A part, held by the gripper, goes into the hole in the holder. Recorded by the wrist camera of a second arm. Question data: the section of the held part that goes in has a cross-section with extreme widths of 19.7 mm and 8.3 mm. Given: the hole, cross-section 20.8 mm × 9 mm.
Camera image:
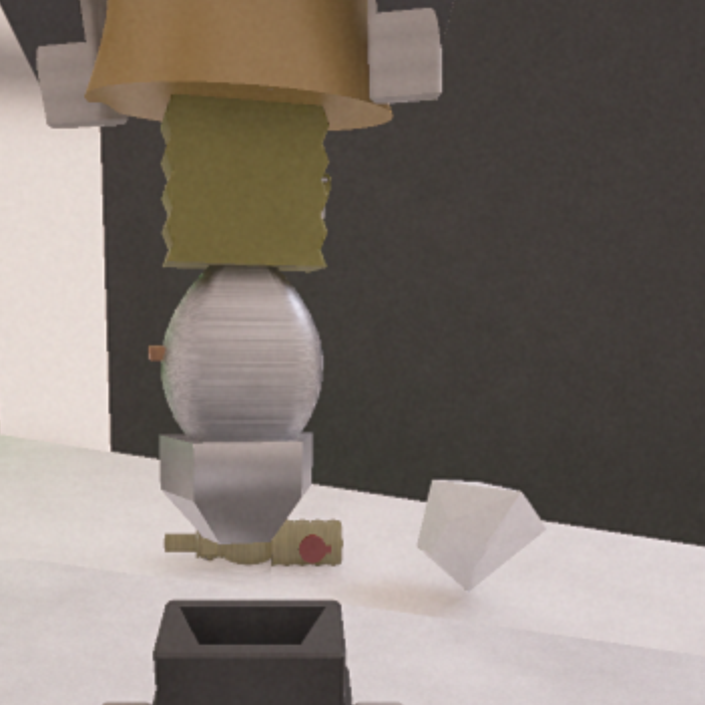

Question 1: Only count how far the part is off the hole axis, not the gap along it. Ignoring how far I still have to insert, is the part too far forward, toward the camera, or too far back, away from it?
It's too far forward.
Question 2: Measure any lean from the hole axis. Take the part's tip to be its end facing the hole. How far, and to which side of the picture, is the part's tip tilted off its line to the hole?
1.6° to the left
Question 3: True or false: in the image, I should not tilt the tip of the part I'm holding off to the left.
True
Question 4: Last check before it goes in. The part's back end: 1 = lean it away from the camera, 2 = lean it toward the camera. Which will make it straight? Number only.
2
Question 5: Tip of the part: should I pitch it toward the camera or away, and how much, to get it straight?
Away, 13.2°
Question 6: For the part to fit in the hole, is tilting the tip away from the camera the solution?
Yes
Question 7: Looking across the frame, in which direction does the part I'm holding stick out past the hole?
To the left.
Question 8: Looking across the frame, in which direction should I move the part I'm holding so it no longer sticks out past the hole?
To the right.
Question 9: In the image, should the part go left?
No
